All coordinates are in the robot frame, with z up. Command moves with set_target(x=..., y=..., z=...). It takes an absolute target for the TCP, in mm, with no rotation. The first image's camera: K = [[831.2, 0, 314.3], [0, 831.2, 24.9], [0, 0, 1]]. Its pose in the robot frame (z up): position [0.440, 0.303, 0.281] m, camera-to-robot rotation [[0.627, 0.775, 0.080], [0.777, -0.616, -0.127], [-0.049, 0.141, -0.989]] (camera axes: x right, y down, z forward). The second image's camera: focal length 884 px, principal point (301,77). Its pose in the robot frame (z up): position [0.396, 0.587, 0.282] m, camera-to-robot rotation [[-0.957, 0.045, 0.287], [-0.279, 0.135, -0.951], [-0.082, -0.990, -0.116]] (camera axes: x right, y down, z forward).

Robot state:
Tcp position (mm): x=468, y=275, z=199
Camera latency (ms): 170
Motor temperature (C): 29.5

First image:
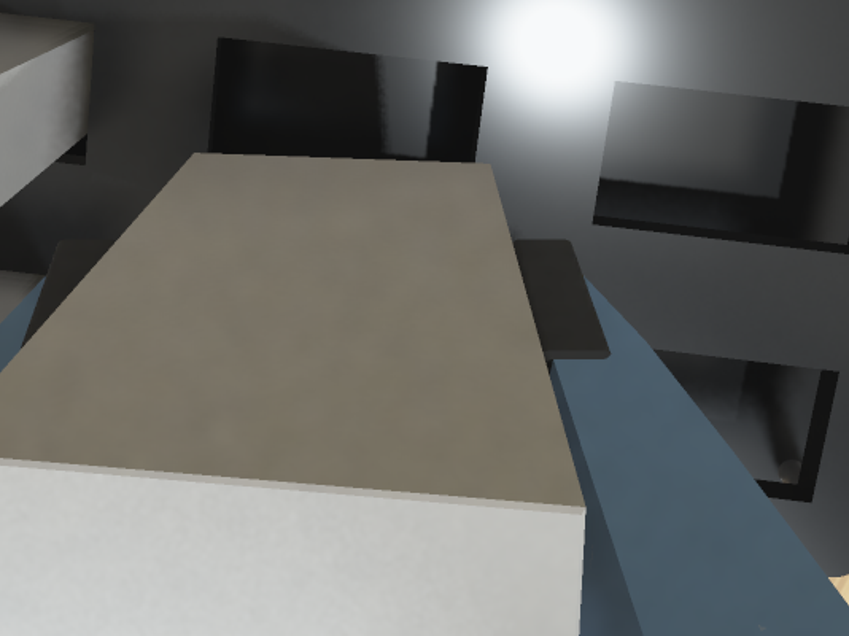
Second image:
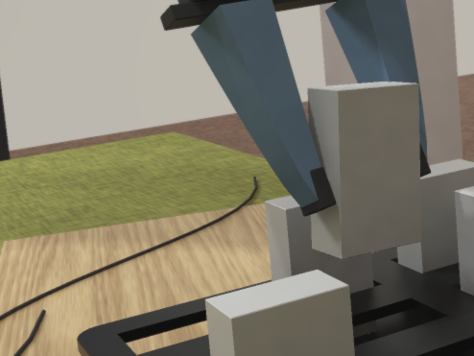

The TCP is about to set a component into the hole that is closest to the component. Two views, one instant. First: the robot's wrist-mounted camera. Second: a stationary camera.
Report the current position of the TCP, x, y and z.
x=468, y=275, z=199
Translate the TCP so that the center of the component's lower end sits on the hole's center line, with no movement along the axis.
set_target(x=463, y=279, z=199)
